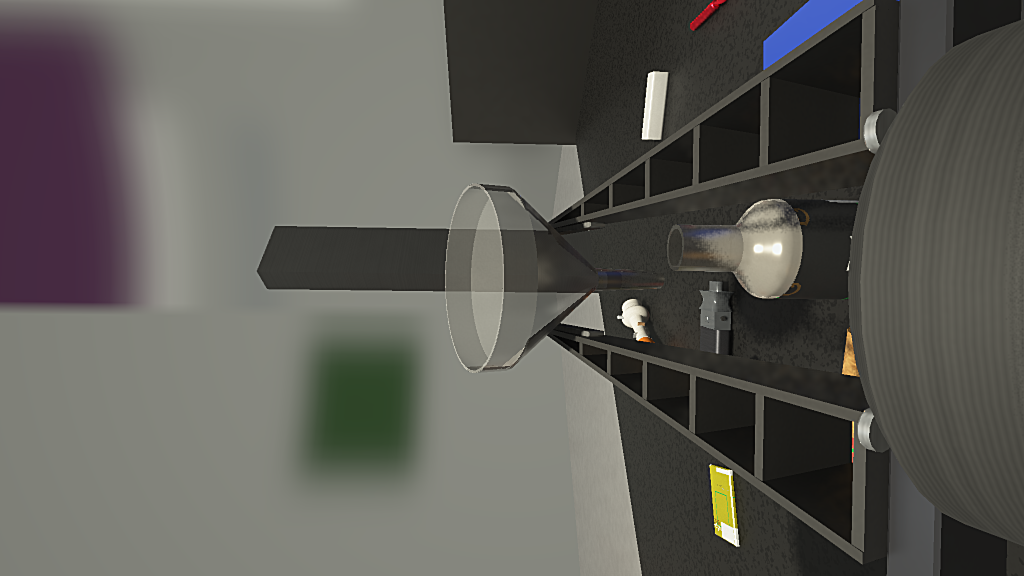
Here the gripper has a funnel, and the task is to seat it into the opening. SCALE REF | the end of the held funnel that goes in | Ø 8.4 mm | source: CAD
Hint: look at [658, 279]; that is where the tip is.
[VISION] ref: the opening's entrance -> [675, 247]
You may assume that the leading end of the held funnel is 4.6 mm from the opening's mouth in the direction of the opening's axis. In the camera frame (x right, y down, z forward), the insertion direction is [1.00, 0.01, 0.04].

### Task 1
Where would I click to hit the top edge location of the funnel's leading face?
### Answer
[658, 271]
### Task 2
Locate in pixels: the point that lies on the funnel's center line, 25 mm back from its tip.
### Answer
[602, 279]
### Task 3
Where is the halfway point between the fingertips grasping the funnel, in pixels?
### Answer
[554, 279]
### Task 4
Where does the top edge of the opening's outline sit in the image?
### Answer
[675, 228]
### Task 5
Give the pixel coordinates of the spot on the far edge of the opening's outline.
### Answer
[668, 248]
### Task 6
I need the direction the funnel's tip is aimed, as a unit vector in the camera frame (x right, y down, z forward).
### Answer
[0.92, 0.00, 0.39]
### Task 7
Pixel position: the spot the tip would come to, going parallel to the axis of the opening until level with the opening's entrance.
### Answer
[670, 280]
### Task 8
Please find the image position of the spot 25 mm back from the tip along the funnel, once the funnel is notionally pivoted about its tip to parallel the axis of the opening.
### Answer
[593, 279]
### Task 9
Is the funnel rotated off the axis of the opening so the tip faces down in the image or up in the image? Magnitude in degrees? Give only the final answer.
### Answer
0°
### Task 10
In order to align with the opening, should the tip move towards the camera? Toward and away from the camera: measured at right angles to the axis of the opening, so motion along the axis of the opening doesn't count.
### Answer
Yes
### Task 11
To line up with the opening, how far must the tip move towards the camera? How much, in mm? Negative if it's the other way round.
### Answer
3.8
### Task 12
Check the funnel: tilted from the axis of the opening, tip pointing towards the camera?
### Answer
No
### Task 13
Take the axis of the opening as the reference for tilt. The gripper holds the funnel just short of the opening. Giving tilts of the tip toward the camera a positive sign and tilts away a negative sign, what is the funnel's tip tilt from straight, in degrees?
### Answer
-21°
